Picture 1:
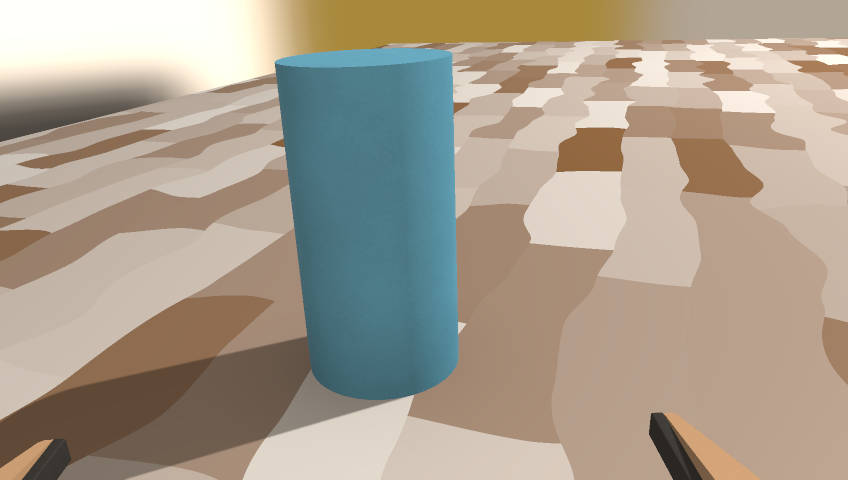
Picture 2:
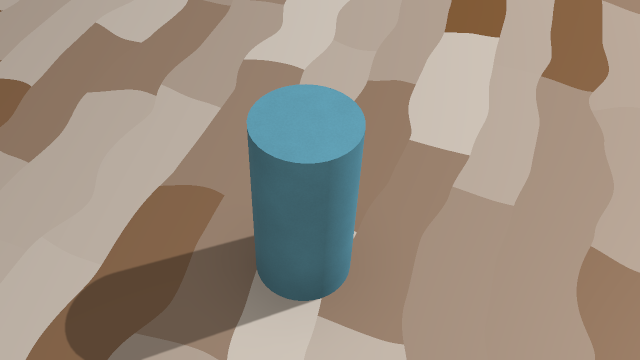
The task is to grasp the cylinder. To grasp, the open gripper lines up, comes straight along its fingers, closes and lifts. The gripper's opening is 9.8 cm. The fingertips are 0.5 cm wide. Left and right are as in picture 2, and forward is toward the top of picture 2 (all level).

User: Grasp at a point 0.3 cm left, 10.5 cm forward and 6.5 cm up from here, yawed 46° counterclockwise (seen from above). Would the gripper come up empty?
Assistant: Yes.
